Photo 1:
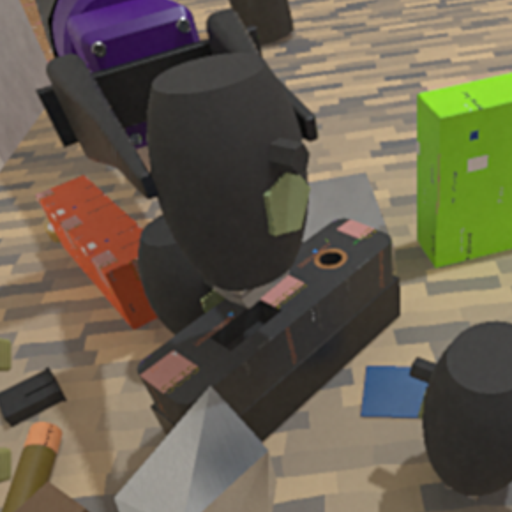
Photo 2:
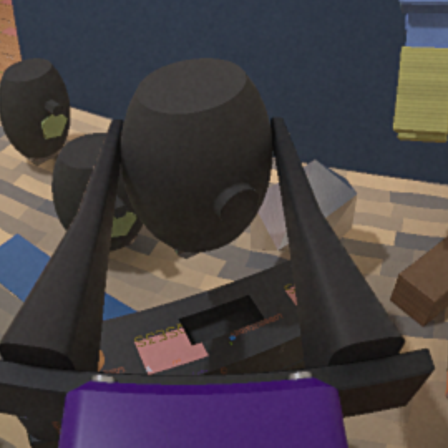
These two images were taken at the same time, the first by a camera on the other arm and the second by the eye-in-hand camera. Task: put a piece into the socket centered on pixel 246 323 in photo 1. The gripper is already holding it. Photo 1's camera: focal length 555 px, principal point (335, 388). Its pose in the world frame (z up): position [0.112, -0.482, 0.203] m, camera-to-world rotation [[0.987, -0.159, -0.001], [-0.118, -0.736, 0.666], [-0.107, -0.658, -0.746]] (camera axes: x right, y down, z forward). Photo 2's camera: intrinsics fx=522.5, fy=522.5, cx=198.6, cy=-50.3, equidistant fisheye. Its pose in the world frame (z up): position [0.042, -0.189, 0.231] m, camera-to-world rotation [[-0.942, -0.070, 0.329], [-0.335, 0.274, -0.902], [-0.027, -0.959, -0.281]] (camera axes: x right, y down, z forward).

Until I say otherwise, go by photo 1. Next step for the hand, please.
Tilt the piece's tail end 2° toward the camera, pivoting on its tip. Roll it 7° clockwise, as seen from its tail end. Shift the piece 8.5 mm left and 17.4 mm away from the camera. Then guide it straight in.

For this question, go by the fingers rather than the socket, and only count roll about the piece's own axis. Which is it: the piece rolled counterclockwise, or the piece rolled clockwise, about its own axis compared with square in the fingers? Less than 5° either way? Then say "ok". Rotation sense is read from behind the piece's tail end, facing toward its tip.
counterclockwise

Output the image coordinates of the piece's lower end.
(258, 287)

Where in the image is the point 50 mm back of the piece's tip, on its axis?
(227, 150)

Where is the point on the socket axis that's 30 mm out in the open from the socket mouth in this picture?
(228, 265)

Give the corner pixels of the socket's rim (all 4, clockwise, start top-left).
(208, 337), (260, 298), (282, 310), (230, 351)

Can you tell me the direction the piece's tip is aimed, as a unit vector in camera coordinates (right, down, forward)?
[0.09, 0.70, 0.71]

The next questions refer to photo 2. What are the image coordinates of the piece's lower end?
(206, 238)

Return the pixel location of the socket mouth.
(221, 319)

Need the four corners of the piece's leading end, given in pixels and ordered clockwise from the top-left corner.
(173, 242), (224, 219), (238, 235), (186, 259)

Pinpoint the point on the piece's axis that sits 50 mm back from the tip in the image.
(196, 139)

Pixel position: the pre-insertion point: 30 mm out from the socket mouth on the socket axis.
(221, 274)

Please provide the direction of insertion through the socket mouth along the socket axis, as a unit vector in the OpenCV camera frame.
[0.03, 0.96, 0.28]

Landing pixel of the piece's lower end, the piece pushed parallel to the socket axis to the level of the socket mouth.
(207, 284)

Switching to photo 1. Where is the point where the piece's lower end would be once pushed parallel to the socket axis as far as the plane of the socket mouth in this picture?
(273, 345)

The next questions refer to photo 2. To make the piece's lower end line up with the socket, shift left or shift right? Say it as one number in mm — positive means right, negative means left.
5.3
